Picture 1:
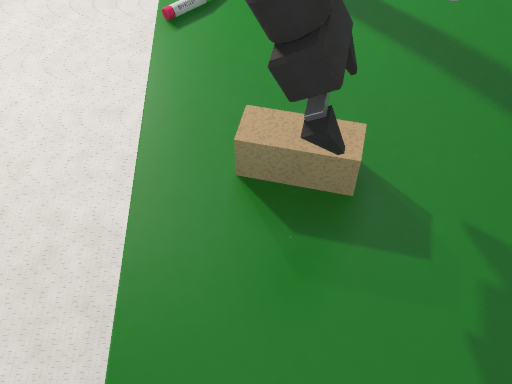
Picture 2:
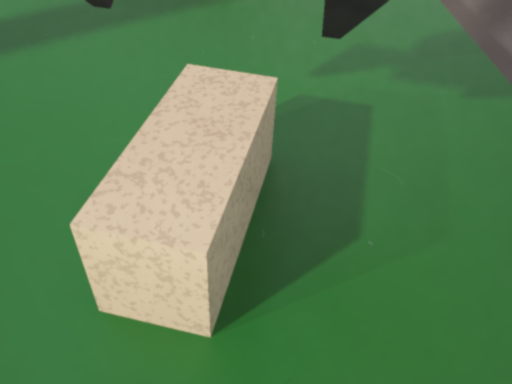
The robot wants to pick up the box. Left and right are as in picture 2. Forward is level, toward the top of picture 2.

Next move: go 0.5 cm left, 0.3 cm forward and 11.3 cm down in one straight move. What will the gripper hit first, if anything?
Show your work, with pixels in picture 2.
Path of the gripper's tip: (214, 17) to (210, 199)
Height above the table: 8.8 cm to -2.5 cm
After 7.0 cm, the body of the gripper hits the box at (142, 129).
Answer: The box
